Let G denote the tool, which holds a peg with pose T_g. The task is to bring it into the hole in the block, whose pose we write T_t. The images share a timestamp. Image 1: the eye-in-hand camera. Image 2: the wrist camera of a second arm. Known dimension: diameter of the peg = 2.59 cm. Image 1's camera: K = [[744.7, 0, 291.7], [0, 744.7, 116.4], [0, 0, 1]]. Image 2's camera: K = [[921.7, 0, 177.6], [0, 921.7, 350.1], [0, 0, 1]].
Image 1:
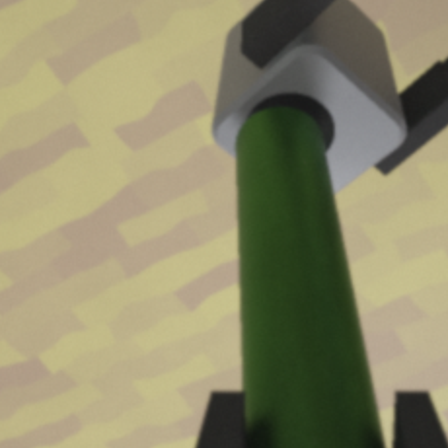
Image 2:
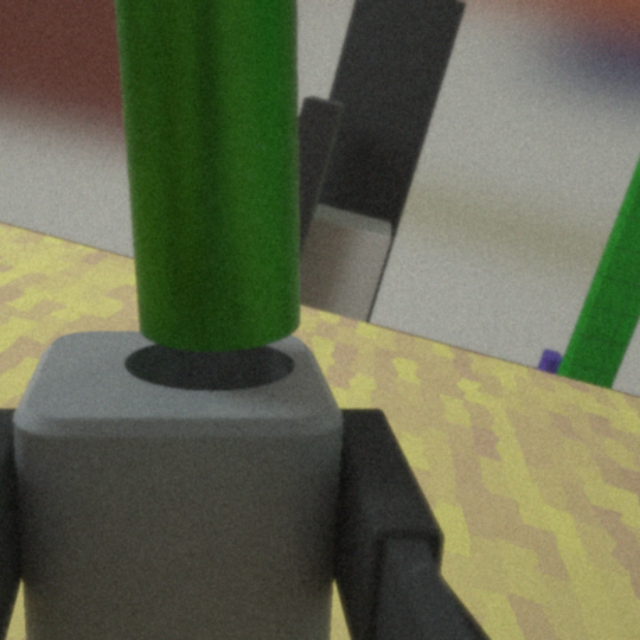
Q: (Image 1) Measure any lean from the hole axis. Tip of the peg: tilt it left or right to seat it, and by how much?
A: Right by 5°

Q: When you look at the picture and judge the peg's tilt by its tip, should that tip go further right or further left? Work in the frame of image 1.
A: The tip should go further right.

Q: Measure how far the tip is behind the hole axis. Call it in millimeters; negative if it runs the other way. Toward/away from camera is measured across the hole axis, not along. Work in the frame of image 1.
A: +0.8

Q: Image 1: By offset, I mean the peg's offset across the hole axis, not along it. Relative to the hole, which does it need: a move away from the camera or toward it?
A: toward
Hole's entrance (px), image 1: (289, 131)
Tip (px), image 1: (279, 144)
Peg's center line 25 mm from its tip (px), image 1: (285, 198)
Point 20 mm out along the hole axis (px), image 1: (289, 171)
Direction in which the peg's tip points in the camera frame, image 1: [-0.08, -0.54, 0.84]
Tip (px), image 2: (219, 323)
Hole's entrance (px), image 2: (209, 362)
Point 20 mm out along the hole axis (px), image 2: (210, 238)
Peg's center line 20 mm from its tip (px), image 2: (214, 199)
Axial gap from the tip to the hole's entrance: 5.8 mm
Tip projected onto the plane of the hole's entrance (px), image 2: (219, 357)
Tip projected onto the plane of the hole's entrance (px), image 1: (279, 133)
